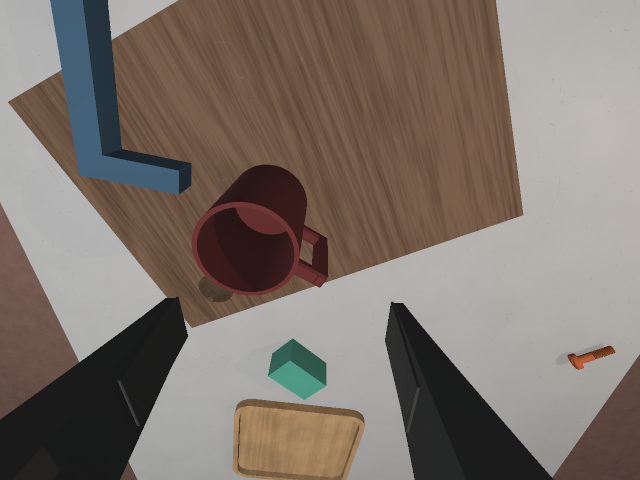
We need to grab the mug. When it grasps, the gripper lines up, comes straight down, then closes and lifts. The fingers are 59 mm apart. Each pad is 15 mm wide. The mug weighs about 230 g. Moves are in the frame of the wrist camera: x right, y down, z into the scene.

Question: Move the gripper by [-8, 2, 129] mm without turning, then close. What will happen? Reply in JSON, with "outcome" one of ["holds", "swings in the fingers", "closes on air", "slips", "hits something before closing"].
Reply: {"outcome": "closes on air"}
